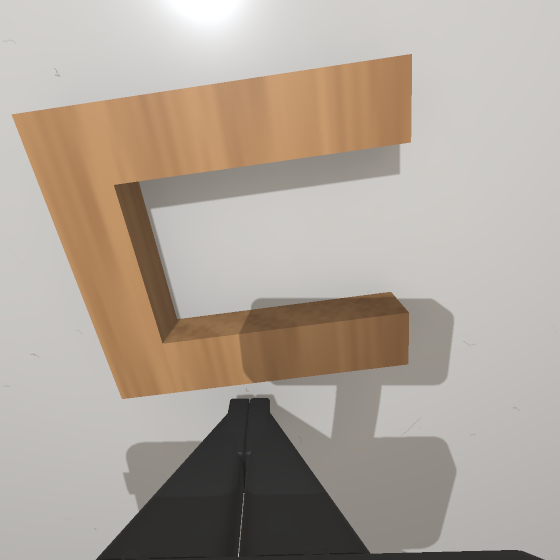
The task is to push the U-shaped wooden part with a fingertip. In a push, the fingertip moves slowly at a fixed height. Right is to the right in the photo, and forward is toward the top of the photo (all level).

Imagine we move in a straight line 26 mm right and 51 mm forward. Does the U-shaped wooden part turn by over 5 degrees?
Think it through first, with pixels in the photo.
The push goes from (250, 416) to (326, 290).
In the photo, it goes mostly up.
The center of mass is at (218, 253).
The push's line passes right of the center of mass.
Pushing up, right of the center of mass, turns it counterclockwise.
Answer: Yes.
